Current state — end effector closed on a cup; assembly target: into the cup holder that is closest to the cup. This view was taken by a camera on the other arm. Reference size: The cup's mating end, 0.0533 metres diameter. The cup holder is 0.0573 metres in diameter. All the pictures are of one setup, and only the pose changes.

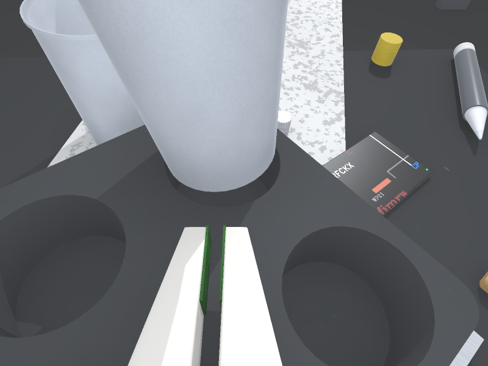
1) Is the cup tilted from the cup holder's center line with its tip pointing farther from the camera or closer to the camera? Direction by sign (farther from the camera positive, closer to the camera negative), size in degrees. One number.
-1

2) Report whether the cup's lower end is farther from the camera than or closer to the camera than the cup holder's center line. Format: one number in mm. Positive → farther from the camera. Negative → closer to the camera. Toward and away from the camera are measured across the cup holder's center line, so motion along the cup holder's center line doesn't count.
2.6
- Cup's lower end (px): (220, 147)
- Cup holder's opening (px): (223, 158)
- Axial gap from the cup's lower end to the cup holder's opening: 5.1 mm

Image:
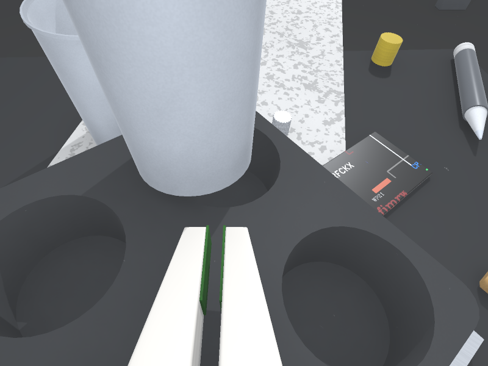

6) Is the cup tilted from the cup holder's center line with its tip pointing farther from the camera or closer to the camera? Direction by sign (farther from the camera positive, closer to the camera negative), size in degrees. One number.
-8

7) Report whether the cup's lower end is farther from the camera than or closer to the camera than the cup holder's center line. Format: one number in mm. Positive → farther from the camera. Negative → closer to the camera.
-2.0
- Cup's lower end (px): (195, 154)
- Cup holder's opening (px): (223, 158)
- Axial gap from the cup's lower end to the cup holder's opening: 5.7 mm

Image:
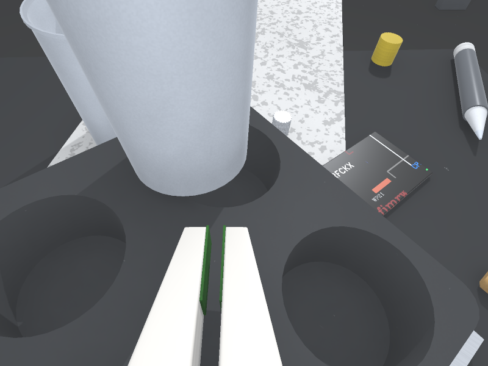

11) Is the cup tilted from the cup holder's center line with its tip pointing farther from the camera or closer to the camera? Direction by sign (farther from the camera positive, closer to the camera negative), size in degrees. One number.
-5

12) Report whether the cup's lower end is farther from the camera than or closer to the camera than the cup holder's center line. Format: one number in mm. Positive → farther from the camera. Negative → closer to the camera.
-0.4
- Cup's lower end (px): (190, 152)
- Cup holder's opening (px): (223, 158)
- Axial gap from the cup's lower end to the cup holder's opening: 5.6 mm

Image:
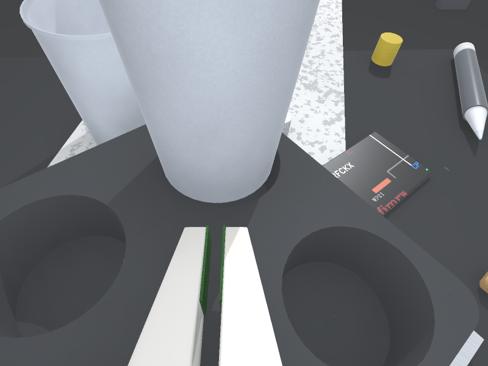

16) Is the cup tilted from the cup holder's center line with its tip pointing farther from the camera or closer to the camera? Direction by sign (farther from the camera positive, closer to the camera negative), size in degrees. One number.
1

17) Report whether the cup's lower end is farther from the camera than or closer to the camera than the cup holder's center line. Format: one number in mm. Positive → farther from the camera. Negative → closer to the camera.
-1.1
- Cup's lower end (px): (218, 156)
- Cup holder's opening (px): (223, 158)
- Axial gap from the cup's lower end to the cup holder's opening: 2.6 mm
